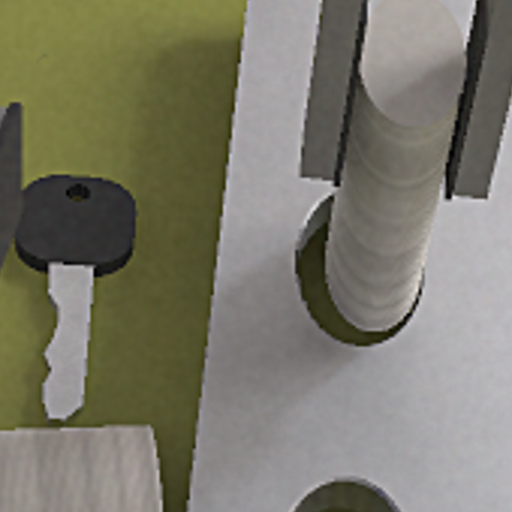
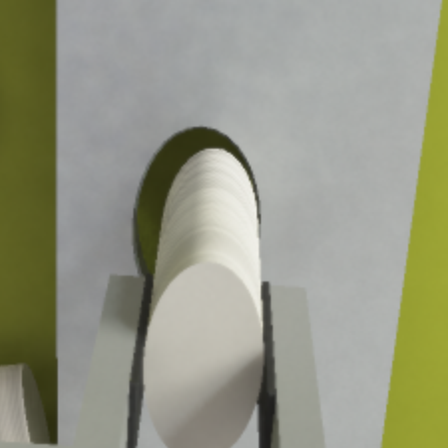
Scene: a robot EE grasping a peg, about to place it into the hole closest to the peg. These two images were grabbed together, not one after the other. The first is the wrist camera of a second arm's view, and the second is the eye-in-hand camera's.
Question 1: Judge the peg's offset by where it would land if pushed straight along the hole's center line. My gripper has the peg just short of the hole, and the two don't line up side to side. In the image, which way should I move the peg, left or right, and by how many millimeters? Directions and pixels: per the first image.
Left, 2 mm
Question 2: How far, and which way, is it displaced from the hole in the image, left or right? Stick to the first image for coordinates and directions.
2 mm right
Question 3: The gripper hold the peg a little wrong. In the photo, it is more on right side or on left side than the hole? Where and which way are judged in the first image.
Right side
